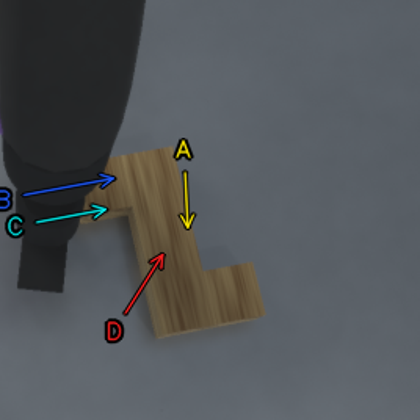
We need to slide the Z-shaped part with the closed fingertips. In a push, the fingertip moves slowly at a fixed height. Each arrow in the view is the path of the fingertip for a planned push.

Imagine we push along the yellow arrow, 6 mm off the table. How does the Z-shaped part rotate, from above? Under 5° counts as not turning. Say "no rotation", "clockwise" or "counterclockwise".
no rotation
